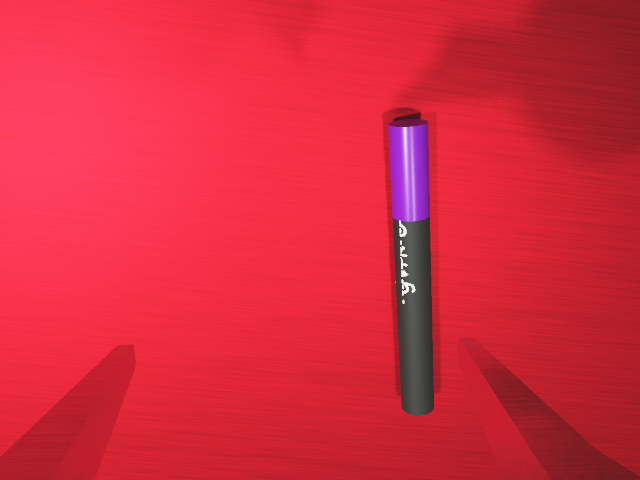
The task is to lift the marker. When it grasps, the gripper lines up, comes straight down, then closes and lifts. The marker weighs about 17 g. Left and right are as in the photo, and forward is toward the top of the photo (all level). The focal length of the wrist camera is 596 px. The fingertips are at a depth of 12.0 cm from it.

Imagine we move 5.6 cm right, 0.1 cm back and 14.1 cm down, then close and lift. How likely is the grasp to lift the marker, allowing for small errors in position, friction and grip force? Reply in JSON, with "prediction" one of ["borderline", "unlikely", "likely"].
{"prediction": "likely"}

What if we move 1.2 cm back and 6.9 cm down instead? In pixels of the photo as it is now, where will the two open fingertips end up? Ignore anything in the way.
(193, 269) and (399, 265)

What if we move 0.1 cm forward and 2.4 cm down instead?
(159, 294) and (431, 289)

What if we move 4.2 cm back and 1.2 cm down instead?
(166, 476) and (430, 468)
